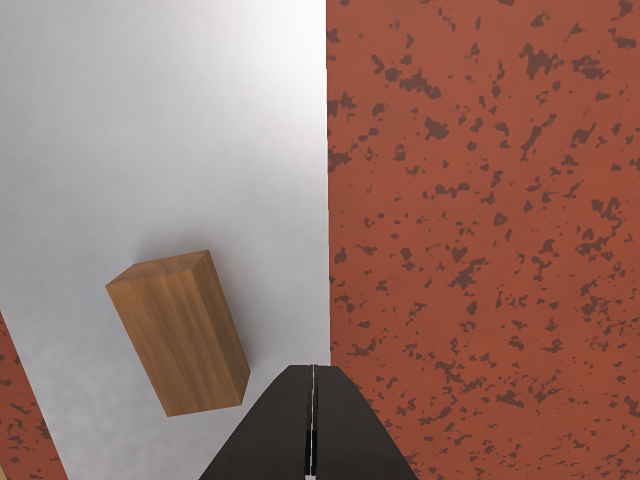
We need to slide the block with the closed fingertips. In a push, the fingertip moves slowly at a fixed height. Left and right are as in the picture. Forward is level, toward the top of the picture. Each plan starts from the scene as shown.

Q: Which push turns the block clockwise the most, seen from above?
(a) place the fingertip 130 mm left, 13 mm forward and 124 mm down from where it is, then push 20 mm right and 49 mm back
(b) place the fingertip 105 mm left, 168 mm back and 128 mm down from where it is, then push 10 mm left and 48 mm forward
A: (b)
